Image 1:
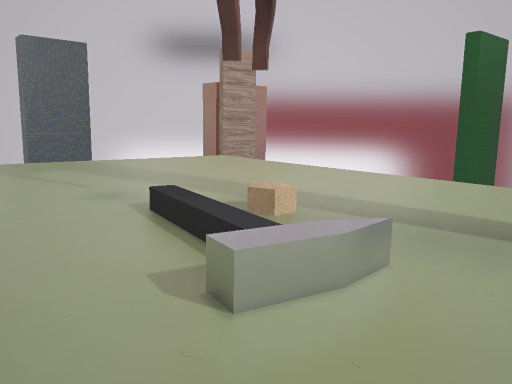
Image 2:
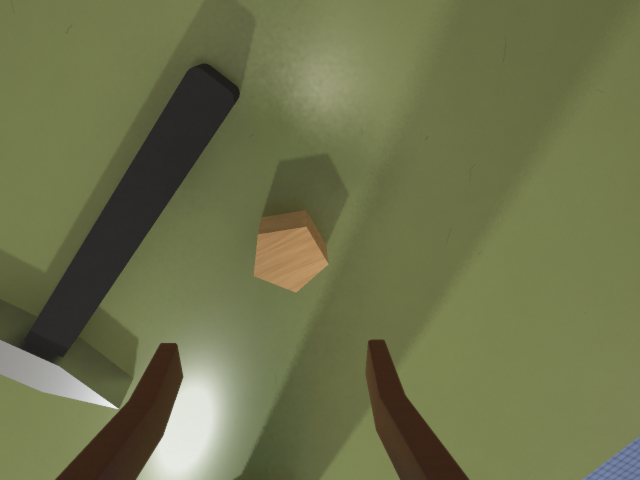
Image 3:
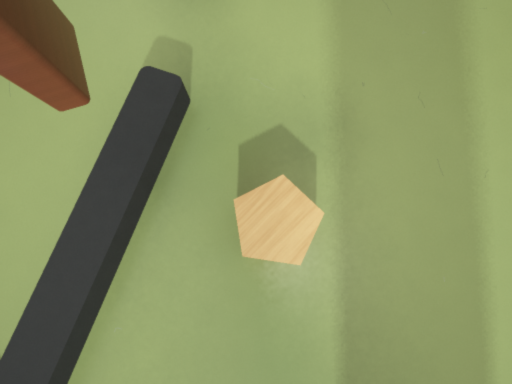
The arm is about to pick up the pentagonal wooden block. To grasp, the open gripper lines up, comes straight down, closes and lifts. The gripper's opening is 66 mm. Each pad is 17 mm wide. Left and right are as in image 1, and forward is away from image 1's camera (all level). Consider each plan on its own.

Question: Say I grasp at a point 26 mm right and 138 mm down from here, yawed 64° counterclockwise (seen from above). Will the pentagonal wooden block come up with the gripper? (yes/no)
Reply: yes

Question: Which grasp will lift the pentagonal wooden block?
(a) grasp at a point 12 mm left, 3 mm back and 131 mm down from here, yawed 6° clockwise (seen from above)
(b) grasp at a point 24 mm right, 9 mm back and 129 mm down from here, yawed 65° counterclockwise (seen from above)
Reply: (b)

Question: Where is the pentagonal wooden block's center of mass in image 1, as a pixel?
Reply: (270, 198)

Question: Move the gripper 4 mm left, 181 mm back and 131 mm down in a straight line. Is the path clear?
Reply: No.

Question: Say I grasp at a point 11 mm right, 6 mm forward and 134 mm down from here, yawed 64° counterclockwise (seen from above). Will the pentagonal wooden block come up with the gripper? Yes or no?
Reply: No

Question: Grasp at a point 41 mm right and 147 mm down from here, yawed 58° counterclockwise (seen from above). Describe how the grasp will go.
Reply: A finger hits the table on the way in.

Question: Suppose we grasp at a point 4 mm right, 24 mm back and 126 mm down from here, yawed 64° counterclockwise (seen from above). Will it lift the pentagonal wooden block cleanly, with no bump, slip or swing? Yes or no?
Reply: No

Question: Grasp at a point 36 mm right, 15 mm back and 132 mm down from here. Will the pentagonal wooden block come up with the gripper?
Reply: Yes.

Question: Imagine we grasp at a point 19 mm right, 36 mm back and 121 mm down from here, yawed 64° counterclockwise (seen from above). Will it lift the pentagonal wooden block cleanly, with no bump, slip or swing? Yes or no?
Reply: No

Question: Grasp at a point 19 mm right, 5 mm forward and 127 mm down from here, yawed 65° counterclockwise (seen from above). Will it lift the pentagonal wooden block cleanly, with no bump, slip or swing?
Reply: No.
